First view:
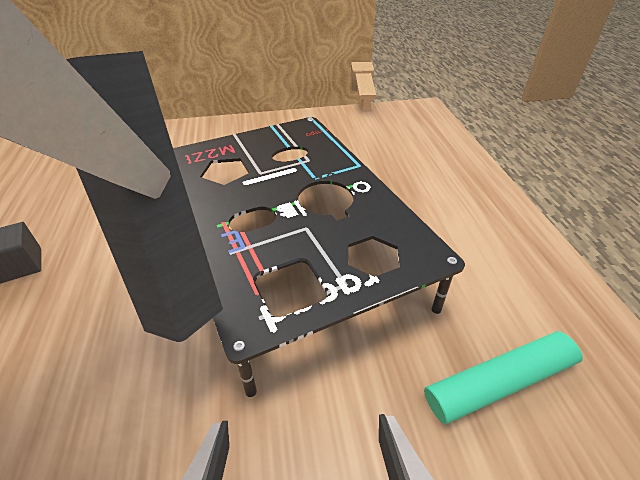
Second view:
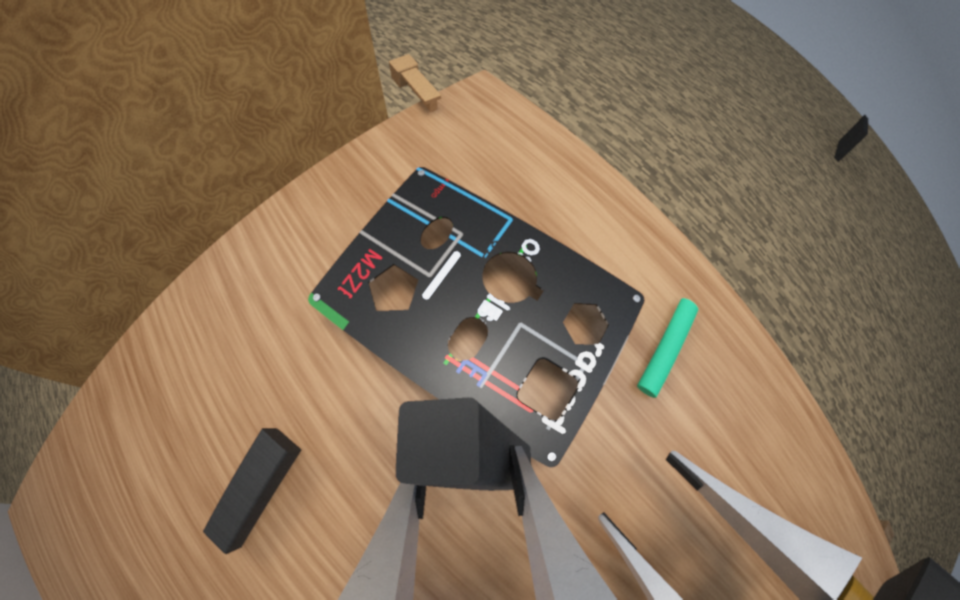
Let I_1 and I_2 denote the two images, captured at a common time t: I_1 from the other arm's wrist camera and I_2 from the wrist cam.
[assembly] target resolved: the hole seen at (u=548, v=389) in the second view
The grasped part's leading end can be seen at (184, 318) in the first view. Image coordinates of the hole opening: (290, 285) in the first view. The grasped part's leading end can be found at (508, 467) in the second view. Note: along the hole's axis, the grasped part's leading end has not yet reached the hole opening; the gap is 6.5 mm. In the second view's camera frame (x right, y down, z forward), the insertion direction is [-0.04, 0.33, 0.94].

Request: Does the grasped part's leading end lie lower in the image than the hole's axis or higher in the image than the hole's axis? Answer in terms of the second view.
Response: Lower
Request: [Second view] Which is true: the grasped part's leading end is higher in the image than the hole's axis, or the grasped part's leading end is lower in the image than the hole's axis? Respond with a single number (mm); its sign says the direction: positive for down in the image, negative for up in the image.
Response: +38.6
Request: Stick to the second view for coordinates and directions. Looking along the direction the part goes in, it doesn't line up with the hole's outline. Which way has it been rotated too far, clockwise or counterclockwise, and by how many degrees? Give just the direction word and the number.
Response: counterclockwise 35
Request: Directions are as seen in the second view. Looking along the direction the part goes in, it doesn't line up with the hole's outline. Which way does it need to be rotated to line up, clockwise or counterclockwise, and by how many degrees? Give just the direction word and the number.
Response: clockwise 35
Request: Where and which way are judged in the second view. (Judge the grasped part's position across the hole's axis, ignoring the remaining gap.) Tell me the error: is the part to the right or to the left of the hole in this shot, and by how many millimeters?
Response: To the left, 22.0 millimeters
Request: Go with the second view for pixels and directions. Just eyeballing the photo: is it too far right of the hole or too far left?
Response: It's too far left.
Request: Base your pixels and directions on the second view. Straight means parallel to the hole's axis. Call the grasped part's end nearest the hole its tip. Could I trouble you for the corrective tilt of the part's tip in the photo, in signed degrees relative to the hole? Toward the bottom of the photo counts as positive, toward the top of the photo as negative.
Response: -11°
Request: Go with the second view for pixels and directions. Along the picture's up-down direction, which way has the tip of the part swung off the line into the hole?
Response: Downward
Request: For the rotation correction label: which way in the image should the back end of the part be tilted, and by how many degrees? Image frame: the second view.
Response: Right, 18°
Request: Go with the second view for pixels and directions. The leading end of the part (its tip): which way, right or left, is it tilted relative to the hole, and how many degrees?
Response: Right, 18°
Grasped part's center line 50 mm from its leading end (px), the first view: (138, 193)
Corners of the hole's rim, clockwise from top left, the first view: (252, 275), (305, 257), (330, 296), (273, 318)
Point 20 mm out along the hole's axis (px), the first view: (287, 252)
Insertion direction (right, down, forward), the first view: [0.01, 0.72, 0.69]
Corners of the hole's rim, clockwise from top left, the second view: (540, 355), (581, 381), (557, 423), (514, 397)
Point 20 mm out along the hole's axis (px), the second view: (558, 385)
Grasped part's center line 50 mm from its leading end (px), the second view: (479, 457)
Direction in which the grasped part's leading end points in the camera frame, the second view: [0.27, 0.50, 0.82]
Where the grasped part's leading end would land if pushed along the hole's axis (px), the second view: (506, 465)
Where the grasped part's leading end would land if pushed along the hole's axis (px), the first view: (187, 328)
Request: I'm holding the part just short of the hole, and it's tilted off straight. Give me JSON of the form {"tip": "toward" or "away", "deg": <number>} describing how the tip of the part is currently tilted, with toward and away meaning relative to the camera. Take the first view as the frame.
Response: {"tip": "toward", "deg": 21}
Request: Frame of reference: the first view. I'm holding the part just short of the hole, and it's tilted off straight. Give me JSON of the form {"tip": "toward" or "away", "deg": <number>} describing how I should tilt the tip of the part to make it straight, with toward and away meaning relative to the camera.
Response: {"tip": "away", "deg": 21}
